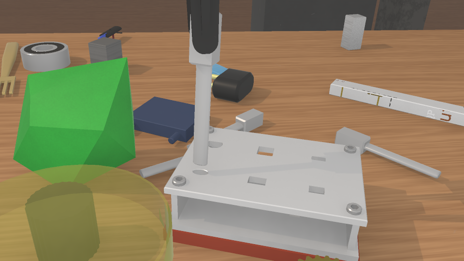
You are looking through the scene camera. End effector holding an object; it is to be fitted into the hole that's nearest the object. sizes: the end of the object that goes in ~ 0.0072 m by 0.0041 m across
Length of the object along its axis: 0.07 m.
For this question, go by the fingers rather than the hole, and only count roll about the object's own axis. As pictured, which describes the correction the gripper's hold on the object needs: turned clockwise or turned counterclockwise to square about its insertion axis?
It needs to be turned counterclockwise.
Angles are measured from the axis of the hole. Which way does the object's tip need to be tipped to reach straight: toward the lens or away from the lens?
Away from the lens, by 6°.
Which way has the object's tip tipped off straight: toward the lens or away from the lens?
Toward the lens, by 6°.
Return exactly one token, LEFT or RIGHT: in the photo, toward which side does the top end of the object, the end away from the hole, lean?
RIGHT
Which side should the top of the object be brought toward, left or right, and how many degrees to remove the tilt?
Left, 2°
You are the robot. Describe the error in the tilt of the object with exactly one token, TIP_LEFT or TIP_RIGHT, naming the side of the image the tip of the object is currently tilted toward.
TIP_LEFT
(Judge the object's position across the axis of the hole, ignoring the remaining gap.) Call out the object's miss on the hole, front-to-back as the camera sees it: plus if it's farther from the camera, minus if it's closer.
-1.7 mm
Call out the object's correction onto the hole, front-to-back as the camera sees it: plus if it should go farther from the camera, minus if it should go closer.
+1.7 mm
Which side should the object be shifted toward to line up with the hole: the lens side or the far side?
the far side
